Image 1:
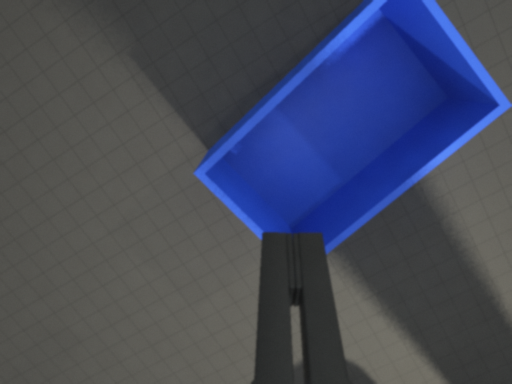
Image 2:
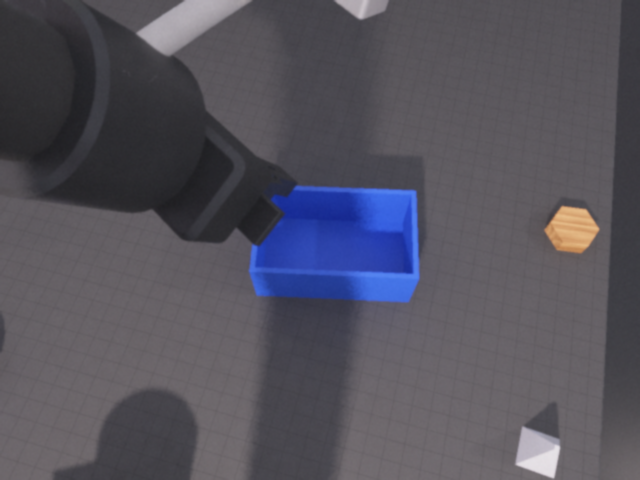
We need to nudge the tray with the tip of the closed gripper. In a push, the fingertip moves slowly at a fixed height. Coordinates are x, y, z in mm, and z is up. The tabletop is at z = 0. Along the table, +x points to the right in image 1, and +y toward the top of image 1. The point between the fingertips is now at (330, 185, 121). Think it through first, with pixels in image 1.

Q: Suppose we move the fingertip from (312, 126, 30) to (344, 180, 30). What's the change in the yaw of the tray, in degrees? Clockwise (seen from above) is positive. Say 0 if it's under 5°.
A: Center of mass: (334, 130)
Path: (248, 266) to (303, 182)
The line of the push goes through the center of mass.
That leaves almost no lever to turn it.
Answer: 0
